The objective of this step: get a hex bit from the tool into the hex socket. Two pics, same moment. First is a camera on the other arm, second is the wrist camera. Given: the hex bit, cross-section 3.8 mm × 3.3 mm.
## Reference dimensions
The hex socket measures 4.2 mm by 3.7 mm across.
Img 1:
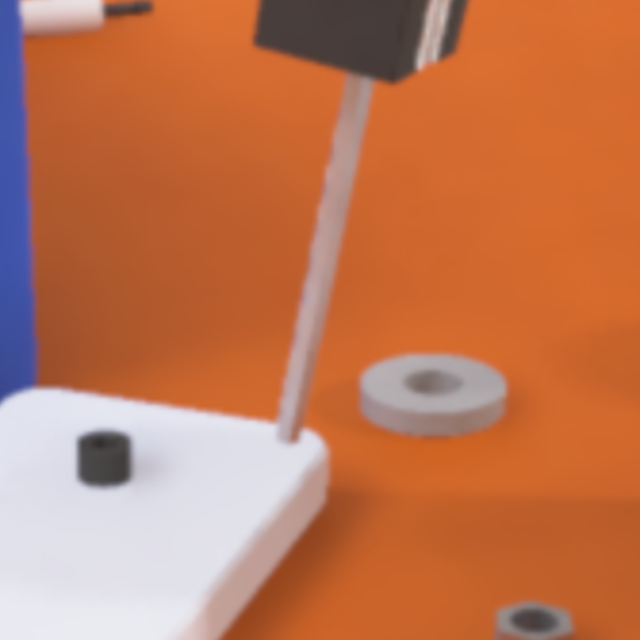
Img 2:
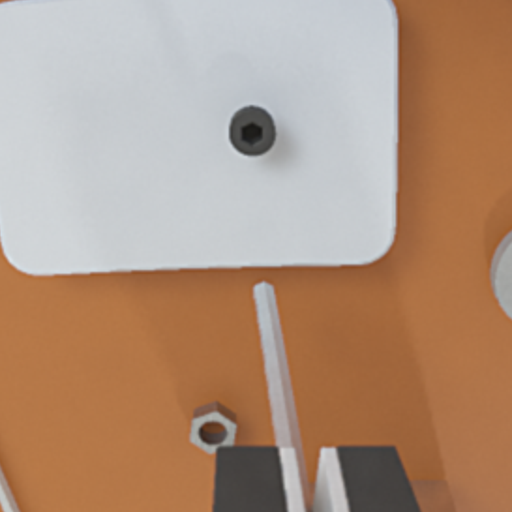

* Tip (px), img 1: (286, 440)
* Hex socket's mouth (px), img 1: (104, 441)
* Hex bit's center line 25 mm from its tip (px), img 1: (320, 274)
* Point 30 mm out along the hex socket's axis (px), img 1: (98, 248)
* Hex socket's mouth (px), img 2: (252, 133)
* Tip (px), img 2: (263, 290)
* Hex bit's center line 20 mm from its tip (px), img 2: (273, 353)
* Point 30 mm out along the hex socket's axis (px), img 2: (253, 177)
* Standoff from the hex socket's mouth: 4.6 mm
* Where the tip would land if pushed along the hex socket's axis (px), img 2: (262, 281)
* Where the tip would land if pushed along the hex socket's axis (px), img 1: (286, 469)
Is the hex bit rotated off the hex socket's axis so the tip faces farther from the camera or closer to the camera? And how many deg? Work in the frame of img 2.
9° closer
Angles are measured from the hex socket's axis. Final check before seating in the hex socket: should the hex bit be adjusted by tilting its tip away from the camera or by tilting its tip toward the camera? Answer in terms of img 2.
It should be adjusted by tilting its tip 9° away from the camera.
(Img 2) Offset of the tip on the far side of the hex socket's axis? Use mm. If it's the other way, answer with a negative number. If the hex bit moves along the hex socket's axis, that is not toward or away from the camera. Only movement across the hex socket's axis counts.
28.1
